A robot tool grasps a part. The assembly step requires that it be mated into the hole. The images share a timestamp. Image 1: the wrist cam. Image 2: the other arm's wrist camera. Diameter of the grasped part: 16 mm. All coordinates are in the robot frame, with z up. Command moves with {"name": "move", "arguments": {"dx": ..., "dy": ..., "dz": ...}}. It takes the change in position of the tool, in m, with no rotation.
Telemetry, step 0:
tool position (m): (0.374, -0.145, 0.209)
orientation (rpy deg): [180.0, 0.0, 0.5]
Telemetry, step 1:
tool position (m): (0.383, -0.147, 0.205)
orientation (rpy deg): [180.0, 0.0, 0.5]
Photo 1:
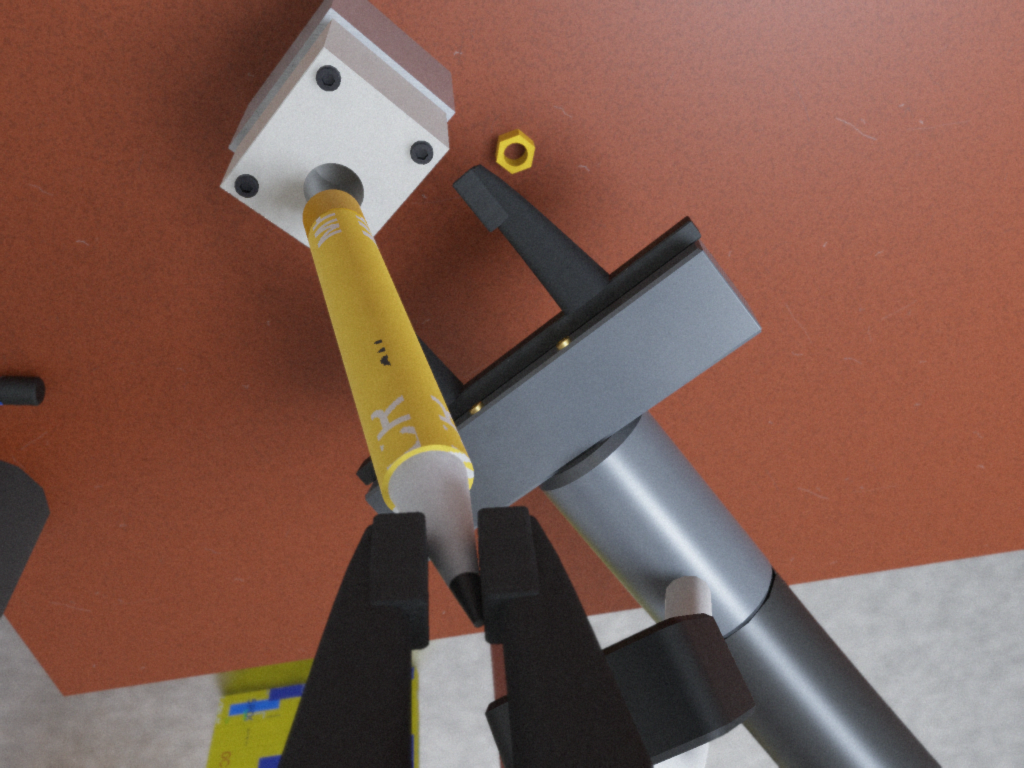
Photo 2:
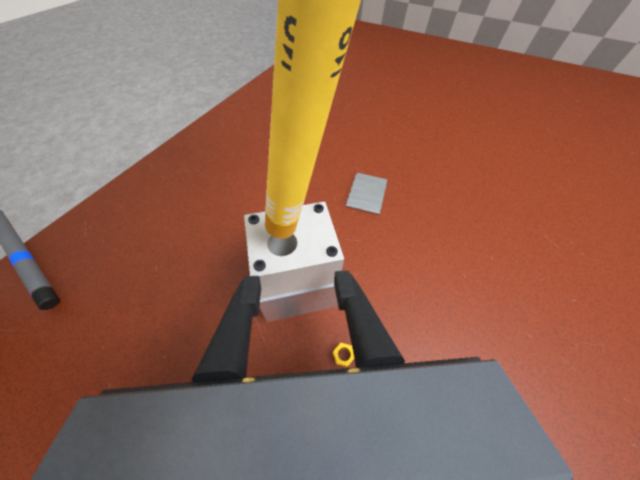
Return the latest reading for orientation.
[180.0, 0.0, 0.5]
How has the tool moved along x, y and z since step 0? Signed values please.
(0.009, -0.002, -0.004)
